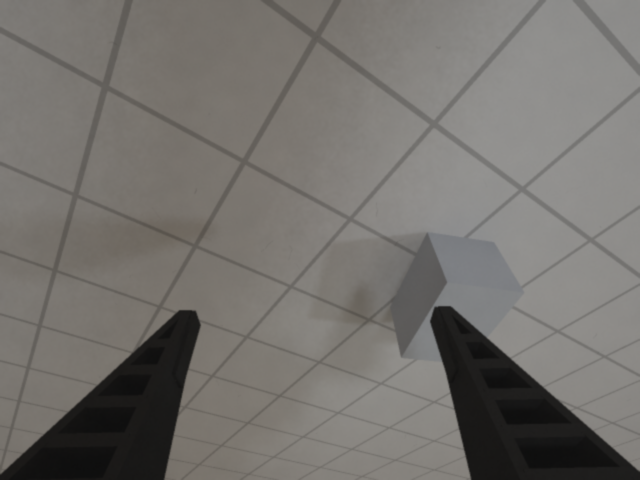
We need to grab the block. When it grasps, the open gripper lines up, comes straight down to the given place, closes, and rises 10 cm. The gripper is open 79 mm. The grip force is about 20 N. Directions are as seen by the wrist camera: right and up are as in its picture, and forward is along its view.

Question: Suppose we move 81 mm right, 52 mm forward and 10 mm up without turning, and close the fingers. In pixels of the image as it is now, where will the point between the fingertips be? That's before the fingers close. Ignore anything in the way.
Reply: [484, 271]

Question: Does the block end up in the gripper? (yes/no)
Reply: yes
